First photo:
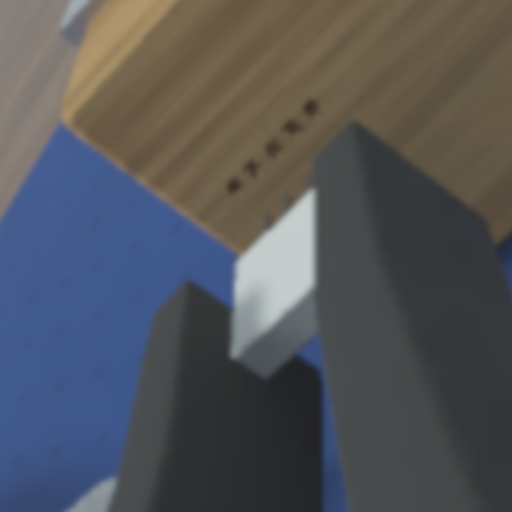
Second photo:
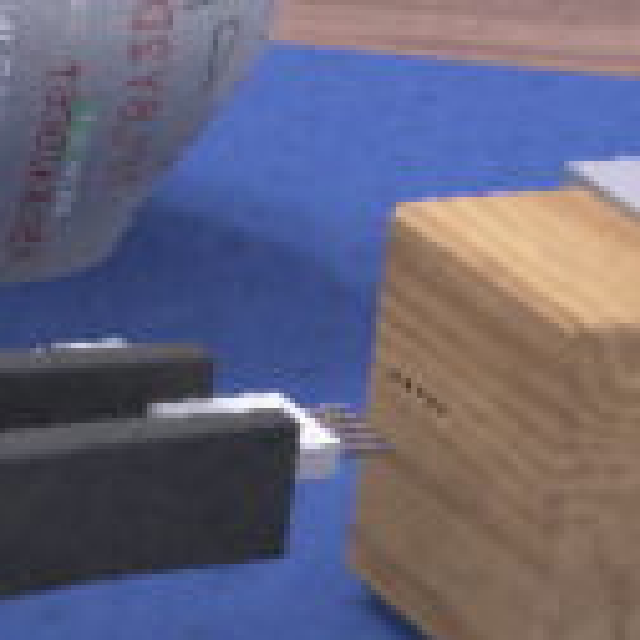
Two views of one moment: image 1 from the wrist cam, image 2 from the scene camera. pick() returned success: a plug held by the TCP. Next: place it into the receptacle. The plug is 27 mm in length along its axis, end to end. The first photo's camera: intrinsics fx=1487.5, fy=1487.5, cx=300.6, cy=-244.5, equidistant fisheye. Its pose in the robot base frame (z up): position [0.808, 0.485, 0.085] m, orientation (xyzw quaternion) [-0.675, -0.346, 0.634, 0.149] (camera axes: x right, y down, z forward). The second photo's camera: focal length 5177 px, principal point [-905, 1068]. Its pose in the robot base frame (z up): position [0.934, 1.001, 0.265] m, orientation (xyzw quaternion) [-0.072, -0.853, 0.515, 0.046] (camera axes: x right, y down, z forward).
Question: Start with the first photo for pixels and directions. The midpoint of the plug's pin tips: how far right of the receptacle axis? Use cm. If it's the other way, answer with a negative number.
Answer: 0.40

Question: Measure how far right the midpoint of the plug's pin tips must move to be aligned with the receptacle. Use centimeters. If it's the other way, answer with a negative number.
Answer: -0.40

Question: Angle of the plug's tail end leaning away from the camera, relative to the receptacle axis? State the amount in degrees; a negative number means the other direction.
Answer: 0

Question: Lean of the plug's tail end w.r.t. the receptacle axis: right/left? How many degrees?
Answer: 0°

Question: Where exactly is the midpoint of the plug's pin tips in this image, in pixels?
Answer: [307, 178]

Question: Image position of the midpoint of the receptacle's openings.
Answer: [273, 148]

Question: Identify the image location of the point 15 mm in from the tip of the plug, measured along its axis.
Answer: [309, 249]

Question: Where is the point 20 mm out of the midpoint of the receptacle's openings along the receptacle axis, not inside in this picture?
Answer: [270, 238]

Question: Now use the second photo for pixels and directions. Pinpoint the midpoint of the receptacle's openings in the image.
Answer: [418, 395]

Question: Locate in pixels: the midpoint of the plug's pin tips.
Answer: [372, 428]

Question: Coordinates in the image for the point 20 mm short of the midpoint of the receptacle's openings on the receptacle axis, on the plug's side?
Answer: [274, 407]

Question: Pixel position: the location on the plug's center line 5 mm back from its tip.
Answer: [336, 431]

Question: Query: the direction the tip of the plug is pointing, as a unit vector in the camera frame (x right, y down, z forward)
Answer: [0.97, -0.11, 0.21]

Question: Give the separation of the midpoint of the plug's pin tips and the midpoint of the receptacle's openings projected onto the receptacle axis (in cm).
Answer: 0.74

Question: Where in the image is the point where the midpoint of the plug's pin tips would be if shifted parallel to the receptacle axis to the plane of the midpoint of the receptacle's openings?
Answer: [425, 423]

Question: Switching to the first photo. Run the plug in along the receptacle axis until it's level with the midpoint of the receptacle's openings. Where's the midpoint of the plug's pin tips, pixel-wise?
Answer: [307, 147]
